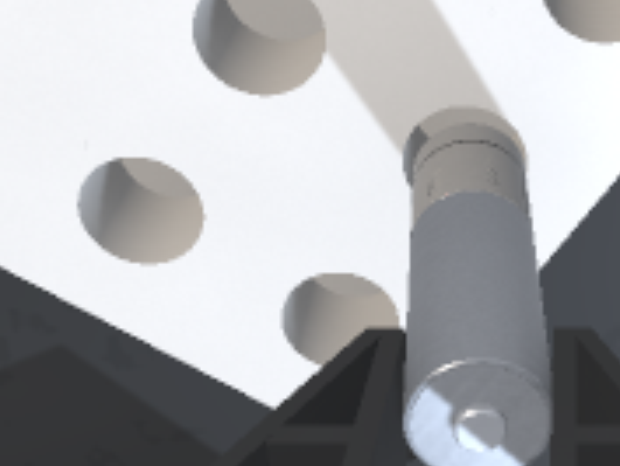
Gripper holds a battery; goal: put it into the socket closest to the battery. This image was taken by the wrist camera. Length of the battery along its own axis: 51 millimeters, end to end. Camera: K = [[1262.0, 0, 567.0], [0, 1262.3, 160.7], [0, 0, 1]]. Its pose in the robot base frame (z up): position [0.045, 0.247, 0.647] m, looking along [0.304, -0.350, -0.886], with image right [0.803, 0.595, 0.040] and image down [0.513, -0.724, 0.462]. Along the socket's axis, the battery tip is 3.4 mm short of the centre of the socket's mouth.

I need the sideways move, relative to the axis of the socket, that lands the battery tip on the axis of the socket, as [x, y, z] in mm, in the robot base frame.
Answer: [-0.3, -0.7, 0.0]

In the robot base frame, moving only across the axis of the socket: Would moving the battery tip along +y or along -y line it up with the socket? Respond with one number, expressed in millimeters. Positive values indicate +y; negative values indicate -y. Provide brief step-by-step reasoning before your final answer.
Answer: Move right ≈ -0.6 mm, along [0.86, 0.52, 0.00]
Move to the far side ≈ 0.5 mm, along [0.52, -0.86, 0.00]
y: -0.6 × 0.52 + 0.5 × -0.86 = -0.7 mm
So: -0.7

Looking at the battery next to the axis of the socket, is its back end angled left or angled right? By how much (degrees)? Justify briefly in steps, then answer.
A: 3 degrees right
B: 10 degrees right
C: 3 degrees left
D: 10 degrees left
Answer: Leading end at [469, 172]
50 mm back along its center line: [479, 423]
If it were straight, that would be at [454, 424]
The difference has a component of 25.5 px right
At about 10.79 px/mm, that's 25.5 / 10.79 = 2.4 mm
Its back end leans asin(2.4 / 50) = 3° that way, so its leading end points left
So: A

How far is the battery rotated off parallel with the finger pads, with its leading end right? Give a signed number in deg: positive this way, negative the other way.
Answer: -5

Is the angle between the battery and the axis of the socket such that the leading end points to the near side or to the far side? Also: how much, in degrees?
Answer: 0 degrees

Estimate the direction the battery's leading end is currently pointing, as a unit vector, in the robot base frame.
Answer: [-0.04, -0.03, -1.00]

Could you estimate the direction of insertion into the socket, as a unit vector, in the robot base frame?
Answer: [0.00, 0.00, -1.00]

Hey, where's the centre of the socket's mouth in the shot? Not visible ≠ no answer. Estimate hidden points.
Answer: [465, 162]

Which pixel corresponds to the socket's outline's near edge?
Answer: [468, 106]

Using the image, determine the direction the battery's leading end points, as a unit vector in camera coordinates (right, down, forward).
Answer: [-0.09, -0.46, 0.88]

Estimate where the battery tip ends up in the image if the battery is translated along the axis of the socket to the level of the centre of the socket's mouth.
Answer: [470, 159]
